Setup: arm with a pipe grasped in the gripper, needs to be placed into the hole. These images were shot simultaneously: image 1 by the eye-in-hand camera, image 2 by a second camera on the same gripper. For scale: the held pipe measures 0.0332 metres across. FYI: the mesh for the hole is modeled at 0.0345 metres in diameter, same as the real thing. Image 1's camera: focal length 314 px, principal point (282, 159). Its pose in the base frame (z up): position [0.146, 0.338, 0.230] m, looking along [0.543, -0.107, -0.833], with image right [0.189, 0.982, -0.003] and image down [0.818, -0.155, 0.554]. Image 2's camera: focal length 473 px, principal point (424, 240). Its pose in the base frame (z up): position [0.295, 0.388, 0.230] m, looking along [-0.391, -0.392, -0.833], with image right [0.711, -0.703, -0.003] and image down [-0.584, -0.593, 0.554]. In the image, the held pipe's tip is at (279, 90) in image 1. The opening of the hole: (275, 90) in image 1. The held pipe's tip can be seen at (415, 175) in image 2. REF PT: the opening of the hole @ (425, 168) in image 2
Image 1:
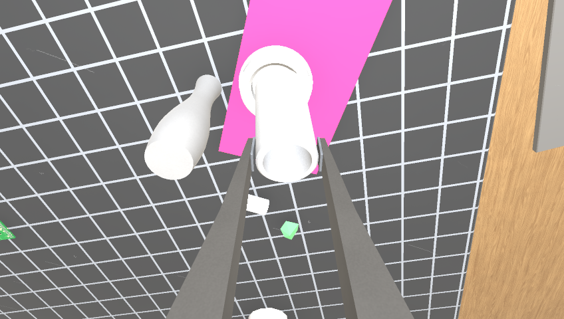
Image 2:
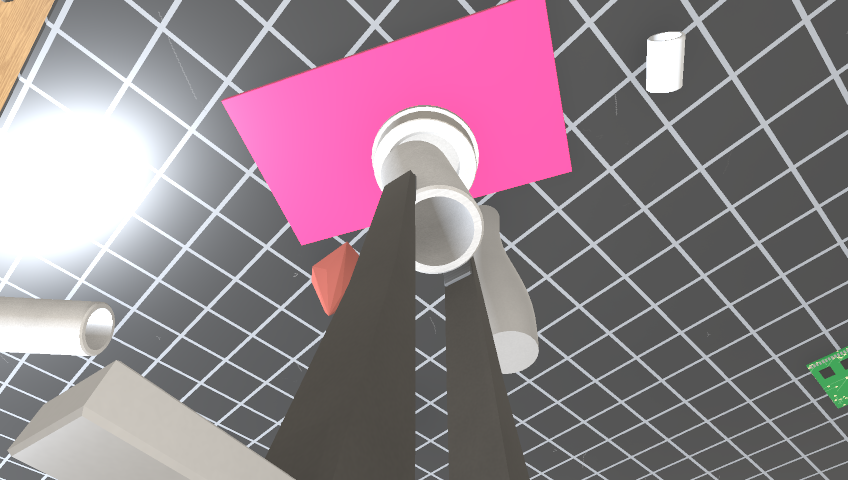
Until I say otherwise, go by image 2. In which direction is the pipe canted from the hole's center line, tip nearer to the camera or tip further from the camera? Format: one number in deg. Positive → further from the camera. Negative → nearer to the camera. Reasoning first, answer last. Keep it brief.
If it were straight, the pipe would be seen about 26° from end-on
It's seen about 17° from end-on
Its tail end leans 26 - 17 = 9° nearer to the camera, so its tip points further from the camera
Answer: 9
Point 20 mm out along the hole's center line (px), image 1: (274, 101)
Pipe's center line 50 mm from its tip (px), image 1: (284, 138)
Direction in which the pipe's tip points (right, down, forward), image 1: [-0.06, -0.70, 0.71]
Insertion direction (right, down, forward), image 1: [0.00, -0.55, 0.83]
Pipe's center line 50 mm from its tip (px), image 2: (429, 212)
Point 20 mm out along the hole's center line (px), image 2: (425, 187)
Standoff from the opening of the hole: 9.0 mm
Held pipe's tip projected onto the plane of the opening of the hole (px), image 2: (416, 167)
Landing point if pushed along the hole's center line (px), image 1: (279, 85)
